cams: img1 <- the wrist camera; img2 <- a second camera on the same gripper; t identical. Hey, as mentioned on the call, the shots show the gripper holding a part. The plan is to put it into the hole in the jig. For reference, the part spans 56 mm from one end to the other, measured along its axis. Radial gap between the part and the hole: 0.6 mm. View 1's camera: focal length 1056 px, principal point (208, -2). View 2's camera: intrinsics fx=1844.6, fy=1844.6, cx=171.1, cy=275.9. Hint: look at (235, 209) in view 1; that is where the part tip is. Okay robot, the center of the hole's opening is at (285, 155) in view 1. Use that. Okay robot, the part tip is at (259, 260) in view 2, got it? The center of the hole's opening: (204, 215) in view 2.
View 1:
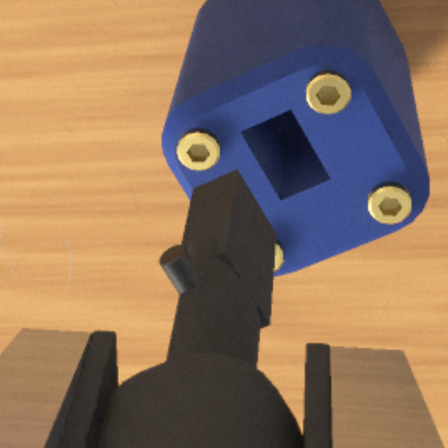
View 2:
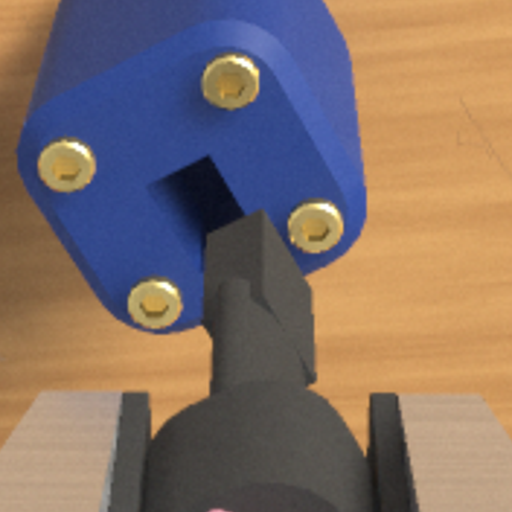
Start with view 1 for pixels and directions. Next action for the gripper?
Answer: Move the part 5 mm right and 1 mm closer to the camera. Then slide it straight in.
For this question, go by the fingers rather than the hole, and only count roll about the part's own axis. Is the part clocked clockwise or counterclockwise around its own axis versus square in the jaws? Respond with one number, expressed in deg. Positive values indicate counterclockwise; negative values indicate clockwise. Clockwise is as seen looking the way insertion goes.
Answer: 29
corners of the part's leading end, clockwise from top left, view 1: (195, 187), (237, 169), (274, 230), (233, 247)
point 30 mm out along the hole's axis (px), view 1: (275, 314)
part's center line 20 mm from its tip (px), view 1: (219, 324)
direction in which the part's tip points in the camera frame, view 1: [0.10, -0.36, 0.93]
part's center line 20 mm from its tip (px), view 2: (259, 377)
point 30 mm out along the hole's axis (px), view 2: (193, 381)
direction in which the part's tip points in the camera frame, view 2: [0.04, -0.47, 0.88]
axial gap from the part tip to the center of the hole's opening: 11 mm
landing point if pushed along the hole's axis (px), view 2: (260, 206)
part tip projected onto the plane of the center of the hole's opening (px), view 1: (242, 160)
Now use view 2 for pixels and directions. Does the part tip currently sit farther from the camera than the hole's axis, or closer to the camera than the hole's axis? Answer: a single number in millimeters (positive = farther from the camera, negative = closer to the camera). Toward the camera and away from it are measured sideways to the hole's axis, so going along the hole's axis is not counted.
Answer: -1
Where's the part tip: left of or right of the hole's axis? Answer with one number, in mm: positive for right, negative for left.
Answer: 5
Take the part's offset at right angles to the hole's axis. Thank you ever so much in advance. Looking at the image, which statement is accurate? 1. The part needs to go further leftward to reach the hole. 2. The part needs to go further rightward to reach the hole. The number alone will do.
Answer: 1
